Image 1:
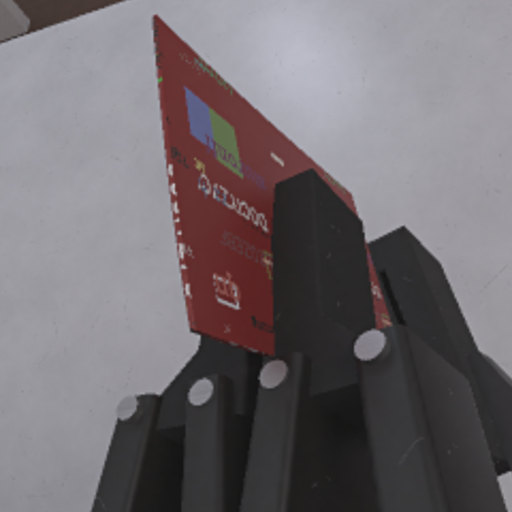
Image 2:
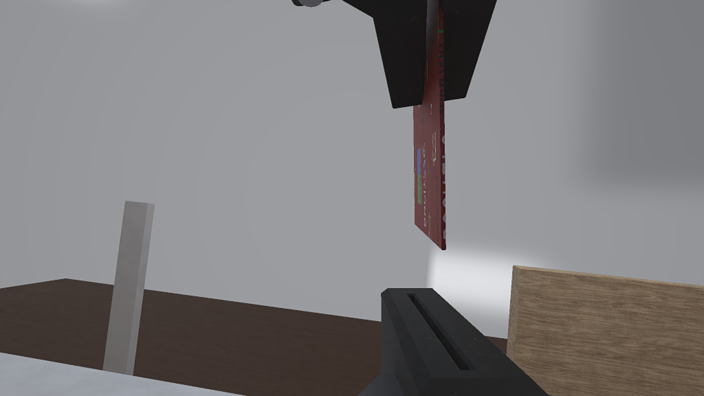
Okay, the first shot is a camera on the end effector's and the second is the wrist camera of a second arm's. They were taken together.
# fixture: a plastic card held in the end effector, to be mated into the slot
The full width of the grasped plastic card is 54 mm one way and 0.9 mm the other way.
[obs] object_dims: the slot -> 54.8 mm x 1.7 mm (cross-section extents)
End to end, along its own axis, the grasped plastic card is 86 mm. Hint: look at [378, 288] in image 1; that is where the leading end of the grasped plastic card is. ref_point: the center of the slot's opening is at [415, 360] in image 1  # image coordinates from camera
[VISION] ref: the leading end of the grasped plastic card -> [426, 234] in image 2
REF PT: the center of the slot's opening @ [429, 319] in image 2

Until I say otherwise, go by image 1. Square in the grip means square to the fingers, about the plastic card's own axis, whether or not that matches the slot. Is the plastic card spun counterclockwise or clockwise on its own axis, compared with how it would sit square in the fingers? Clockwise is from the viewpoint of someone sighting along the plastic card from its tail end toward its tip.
counterclockwise

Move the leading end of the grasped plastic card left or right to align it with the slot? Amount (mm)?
2.4 mm right

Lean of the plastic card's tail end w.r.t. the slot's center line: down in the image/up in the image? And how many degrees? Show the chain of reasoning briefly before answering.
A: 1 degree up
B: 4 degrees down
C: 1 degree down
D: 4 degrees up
Tip at [378, 288]
50 mm back along its center line: [281, 229]
If it were straight, that would be at [281, 213]
The difference has a component of 16.6 px down in the image
At about 4.94 px/mm, that's 16.6 / 4.94 = 3.4 mm
Its tail end leans asin(3.4 / 50) = 4° that way, so its tip points up in the image
Answer: B

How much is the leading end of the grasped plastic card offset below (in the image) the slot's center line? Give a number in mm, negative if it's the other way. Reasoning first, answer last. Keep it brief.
Tip at [378, 288], slot at [415, 360]
Gap along the axis ≈ 18.1 mm
Pushed straight in, it lands at [403, 307]
Its miss has a component of 54.5 px up in the image
Scale that way ≈ 3.64 px/mm
Offset = 54.5 / 3.64 = 15.0 mm
Answer: -15.0

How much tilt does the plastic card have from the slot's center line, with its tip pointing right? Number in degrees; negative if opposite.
0

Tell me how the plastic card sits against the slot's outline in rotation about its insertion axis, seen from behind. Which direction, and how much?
Clockwise, 4 degrees

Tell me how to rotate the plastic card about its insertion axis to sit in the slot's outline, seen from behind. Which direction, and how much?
Counterclockwise, 4 degrees
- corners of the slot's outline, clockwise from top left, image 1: [379, 275], [384, 272], [455, 452], [449, 455]
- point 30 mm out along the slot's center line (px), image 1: [371, 336]
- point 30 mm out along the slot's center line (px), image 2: [428, 185]
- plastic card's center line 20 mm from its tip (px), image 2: [425, 158]
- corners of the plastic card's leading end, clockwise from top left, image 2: [415, 225], [417, 225], [444, 249], [440, 249]
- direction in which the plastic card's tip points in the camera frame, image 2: [0.02, 1.00, 0.02]
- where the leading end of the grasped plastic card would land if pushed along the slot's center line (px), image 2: [426, 303]
